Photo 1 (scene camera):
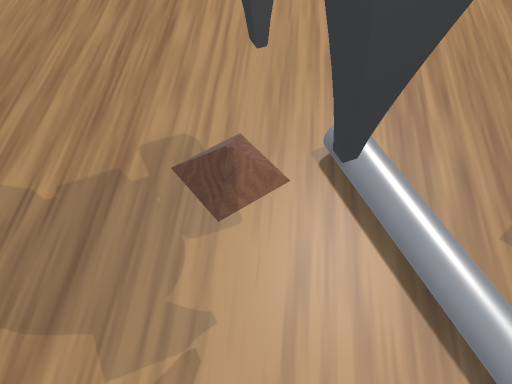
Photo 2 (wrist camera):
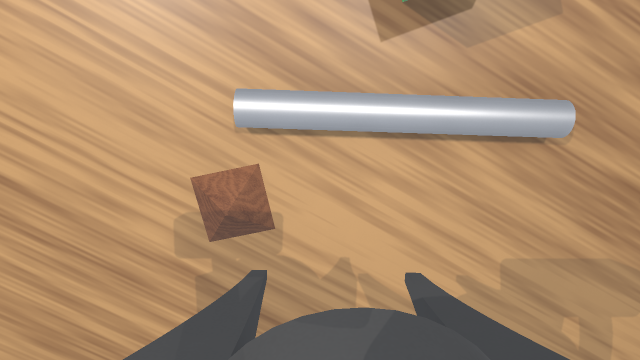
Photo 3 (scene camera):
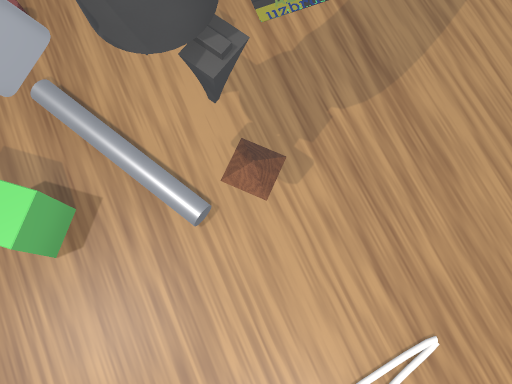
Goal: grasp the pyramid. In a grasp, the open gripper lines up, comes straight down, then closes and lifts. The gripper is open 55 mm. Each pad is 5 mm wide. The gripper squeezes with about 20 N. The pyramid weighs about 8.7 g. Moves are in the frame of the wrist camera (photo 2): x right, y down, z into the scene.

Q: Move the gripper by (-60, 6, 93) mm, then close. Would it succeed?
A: No.
